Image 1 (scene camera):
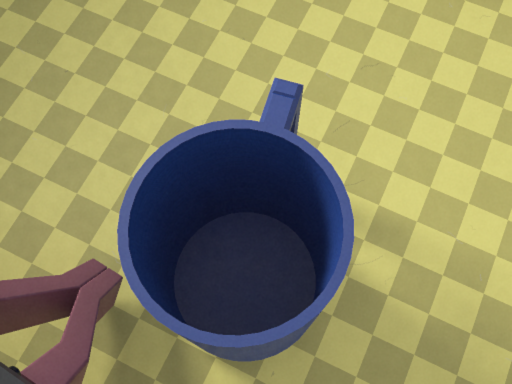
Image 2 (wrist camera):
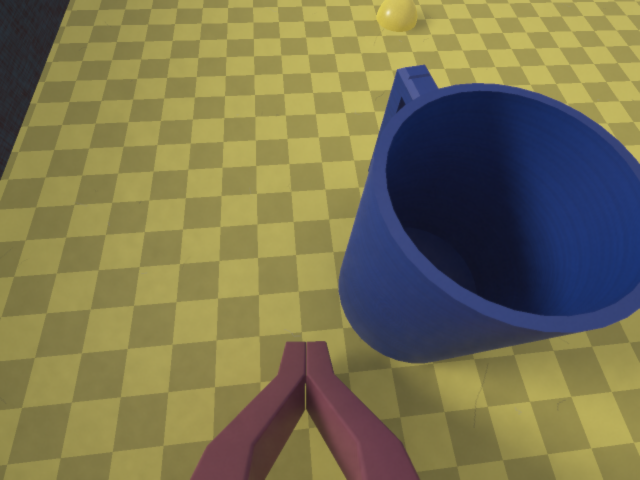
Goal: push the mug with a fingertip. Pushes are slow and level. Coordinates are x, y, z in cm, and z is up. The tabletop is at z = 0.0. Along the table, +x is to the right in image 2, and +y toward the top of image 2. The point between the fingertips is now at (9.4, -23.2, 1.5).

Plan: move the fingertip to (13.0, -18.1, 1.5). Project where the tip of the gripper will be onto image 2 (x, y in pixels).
(377, 255)

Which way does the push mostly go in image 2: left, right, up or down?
up

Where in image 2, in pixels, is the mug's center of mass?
(432, 246)

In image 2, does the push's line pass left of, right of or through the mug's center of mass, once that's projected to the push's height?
Left of it

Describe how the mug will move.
It slides, and turns clockwise by about 15° (seen from above).

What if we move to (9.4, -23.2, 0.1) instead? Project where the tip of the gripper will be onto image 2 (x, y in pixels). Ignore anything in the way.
(306, 361)
